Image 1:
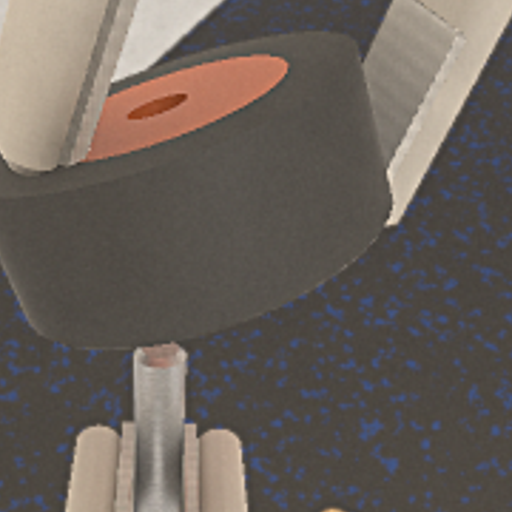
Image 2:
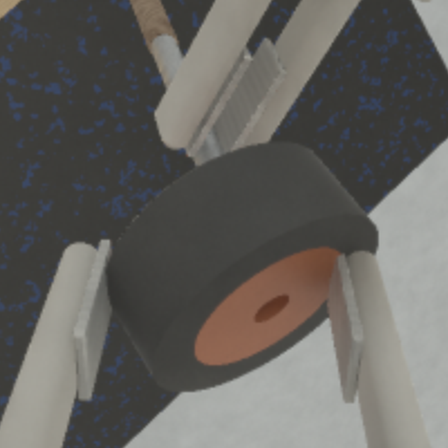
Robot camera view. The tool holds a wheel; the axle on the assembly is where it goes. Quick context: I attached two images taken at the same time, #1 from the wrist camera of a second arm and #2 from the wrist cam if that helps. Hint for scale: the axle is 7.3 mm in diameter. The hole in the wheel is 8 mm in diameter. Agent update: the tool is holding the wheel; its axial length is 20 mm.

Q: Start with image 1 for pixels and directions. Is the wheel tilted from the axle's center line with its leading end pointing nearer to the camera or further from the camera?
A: Nearer
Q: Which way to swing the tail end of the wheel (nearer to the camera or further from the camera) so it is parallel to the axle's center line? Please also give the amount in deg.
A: Nearer, 3°
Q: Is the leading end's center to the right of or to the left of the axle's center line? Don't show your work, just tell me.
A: Right
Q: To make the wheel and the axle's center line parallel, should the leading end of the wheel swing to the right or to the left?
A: Left
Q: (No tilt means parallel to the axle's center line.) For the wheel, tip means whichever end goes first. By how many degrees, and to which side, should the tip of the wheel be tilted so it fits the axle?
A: 20° to the left
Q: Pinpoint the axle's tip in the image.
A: x=160, y=348
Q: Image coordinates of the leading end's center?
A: x=206, y=250
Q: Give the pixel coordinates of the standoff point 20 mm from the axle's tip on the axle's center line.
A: x=162, y=215
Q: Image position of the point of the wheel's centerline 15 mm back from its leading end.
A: x=169, y=143
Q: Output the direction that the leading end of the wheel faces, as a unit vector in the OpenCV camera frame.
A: [0.30, 0.82, 0.50]
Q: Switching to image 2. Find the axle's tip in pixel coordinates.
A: x=225, y=194
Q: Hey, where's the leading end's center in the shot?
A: x=218, y=234
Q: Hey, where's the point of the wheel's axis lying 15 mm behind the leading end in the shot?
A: x=258, y=289
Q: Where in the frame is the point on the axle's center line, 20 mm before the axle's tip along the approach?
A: x=250, y=255
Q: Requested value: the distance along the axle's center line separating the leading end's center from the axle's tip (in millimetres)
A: 15.2 mm
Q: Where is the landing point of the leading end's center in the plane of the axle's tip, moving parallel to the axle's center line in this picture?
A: x=201, y=187
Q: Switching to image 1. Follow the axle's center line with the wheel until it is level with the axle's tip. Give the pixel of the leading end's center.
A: x=202, y=349
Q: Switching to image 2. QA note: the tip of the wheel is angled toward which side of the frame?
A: Left
